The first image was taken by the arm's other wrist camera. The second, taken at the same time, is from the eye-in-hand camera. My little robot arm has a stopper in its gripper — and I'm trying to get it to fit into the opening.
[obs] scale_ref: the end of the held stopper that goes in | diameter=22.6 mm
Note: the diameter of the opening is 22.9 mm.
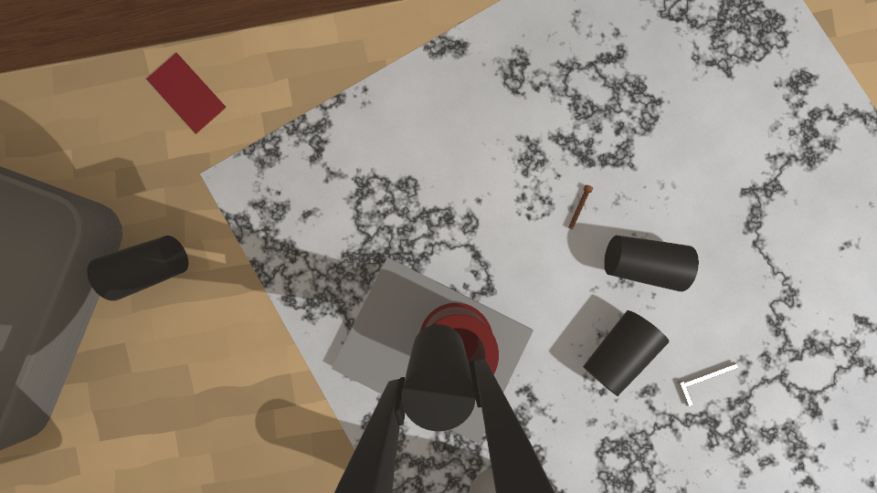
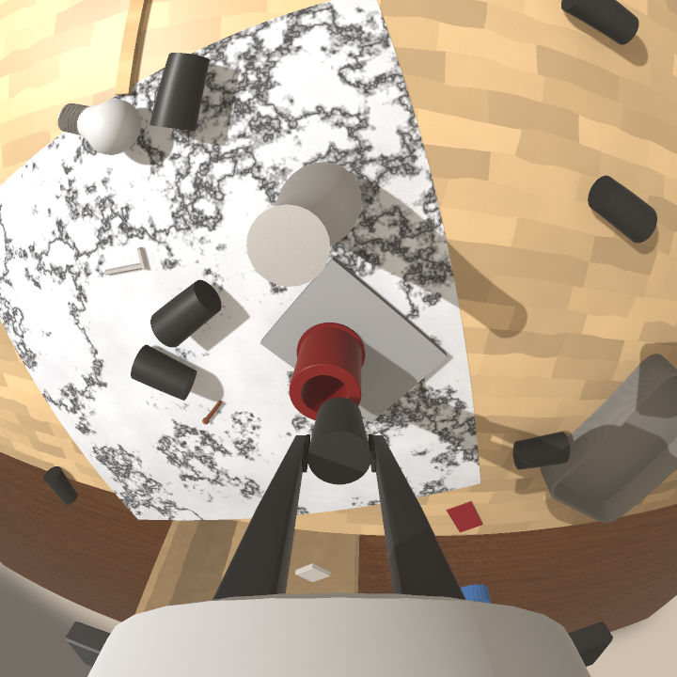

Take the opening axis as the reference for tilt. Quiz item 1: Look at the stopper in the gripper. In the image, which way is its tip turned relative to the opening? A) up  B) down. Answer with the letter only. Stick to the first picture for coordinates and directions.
A

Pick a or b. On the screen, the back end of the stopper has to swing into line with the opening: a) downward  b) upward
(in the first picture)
b

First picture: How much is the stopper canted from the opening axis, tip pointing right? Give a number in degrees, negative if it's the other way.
-1

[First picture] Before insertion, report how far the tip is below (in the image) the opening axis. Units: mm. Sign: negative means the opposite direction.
-4.4

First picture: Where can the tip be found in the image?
(438, 348)

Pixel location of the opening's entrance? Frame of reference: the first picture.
(458, 354)

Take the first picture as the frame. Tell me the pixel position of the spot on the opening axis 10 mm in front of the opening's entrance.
(459, 359)

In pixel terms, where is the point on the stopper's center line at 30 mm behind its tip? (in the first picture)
(438, 387)

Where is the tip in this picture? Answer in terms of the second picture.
(339, 417)

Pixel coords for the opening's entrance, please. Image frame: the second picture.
(324, 395)

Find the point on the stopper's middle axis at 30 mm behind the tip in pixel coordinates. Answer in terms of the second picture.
(339, 450)

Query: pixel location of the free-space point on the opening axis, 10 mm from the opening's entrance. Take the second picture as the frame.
(323, 408)

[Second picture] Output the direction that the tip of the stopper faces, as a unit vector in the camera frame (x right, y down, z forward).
[0.00, -0.20, 0.98]

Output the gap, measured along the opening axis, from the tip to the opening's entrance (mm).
8.8 mm

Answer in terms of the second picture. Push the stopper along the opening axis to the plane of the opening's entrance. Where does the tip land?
(340, 406)

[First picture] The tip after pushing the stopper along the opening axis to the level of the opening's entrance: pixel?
(438, 344)

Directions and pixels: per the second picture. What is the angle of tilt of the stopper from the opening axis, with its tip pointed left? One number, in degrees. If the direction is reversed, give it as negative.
2

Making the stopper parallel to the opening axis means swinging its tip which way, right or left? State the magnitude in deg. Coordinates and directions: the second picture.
right, 2 degrees

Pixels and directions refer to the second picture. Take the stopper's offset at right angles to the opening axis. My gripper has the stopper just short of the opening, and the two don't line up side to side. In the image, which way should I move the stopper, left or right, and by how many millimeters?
Left, 7.9 mm
